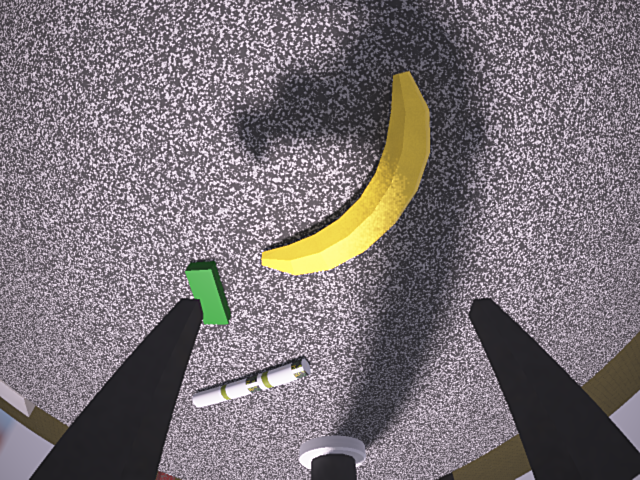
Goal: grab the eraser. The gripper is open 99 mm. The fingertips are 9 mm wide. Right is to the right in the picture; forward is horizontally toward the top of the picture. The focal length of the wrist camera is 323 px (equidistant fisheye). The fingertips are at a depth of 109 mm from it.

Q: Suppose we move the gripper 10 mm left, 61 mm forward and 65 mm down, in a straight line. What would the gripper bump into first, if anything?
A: Nothing

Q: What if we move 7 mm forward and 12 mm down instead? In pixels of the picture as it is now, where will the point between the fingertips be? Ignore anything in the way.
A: (339, 274)

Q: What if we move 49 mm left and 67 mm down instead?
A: (239, 226)

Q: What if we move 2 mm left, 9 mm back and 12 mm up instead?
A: (335, 354)
